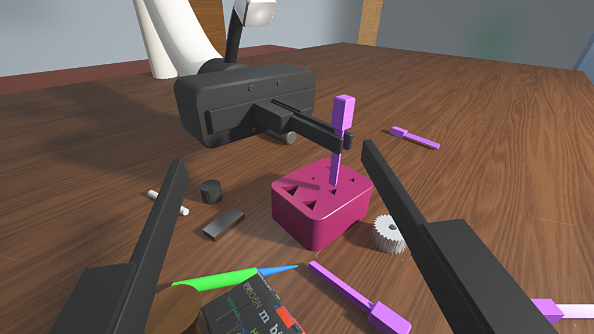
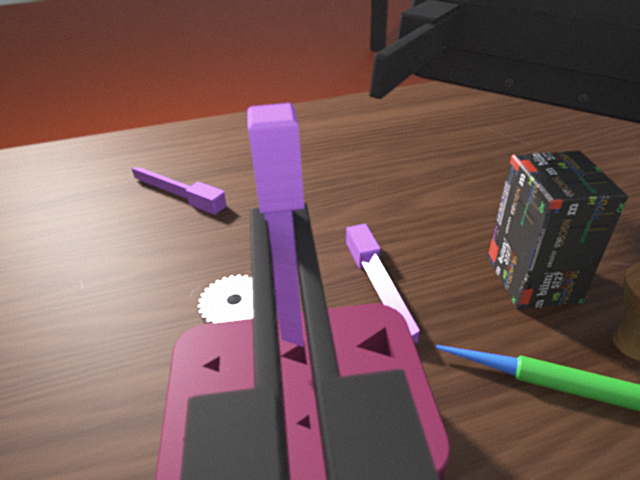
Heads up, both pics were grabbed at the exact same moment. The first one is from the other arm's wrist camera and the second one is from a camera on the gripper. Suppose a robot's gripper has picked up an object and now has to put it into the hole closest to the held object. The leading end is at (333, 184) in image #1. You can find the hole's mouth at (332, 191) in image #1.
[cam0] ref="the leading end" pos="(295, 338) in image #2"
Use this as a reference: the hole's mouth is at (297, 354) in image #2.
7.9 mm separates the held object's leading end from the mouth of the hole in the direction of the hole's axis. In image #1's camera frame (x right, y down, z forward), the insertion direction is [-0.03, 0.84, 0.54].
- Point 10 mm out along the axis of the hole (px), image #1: (333, 182)
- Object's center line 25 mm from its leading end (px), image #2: (289, 282)
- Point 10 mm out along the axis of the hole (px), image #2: (295, 334)
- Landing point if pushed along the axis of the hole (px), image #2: (297, 353)
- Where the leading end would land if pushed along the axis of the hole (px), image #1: (332, 191)
